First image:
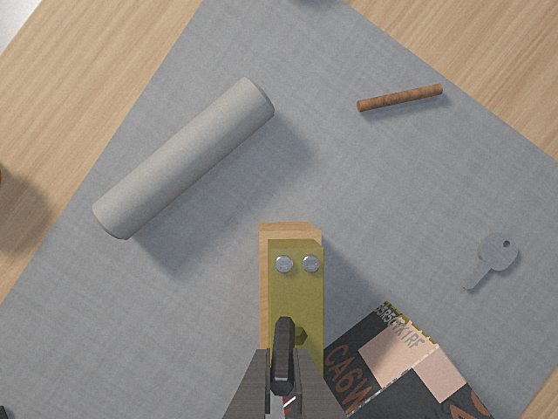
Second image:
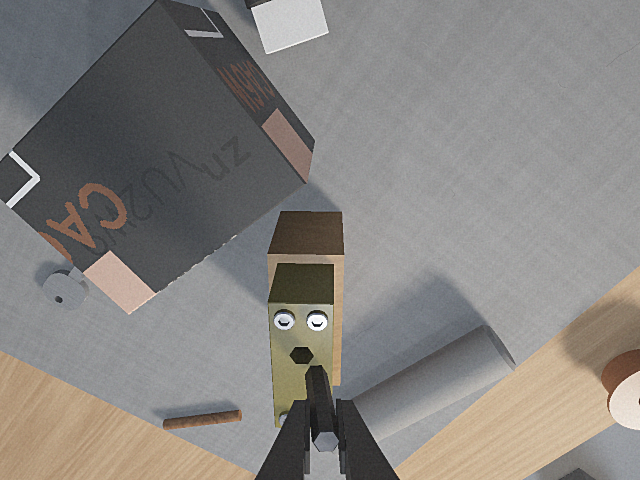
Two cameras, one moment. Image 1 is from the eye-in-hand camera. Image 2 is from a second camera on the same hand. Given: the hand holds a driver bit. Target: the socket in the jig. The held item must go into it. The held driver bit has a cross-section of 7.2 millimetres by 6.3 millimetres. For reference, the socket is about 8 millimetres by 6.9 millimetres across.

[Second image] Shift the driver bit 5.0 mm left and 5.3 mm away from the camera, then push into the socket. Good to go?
No. That move goes the wrong way. Tilt the driver bit's tail end 6 degrees left and 13 degrees away from the camera, pivoting on its tip. Shift the driver bit 5.0 mm left and 5.3 mm toward the camera. Then guide it straight in.
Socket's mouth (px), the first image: (297, 336)
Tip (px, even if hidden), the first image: (285, 323)
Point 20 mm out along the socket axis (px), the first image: (304, 361)
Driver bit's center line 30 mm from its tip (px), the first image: (281, 383)
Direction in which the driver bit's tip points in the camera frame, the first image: [0.07, -0.28, 0.96]
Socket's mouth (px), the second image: (301, 355)
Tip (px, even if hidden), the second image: (315, 373)
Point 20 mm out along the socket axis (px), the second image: (296, 404)
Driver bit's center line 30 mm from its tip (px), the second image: (325, 436)
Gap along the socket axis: 1.8 mm
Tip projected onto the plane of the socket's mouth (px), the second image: (316, 369)
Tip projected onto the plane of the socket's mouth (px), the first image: (284, 321)
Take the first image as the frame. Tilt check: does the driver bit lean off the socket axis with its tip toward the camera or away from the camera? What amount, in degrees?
Toward, 11 degrees
